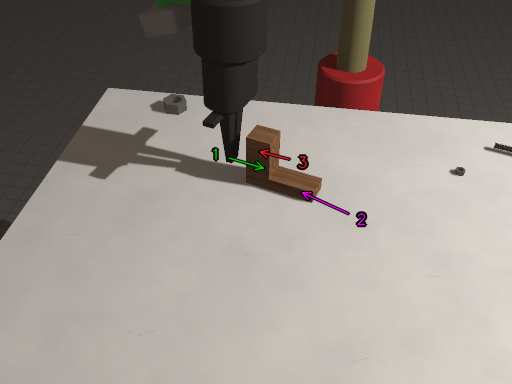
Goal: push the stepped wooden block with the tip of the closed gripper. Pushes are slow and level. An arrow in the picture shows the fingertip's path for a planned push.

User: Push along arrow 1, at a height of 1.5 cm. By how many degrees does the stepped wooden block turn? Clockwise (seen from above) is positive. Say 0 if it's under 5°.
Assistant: 0
